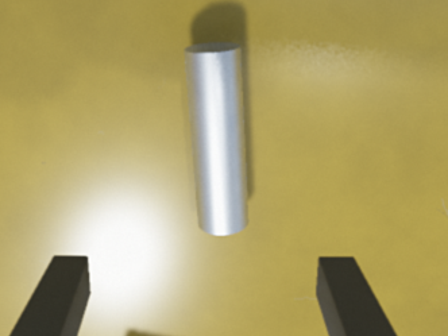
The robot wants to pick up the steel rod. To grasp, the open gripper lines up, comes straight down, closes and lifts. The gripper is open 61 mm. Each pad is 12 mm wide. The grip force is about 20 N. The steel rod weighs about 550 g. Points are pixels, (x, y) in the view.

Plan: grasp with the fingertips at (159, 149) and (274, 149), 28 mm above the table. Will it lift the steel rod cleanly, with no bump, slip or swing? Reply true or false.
false
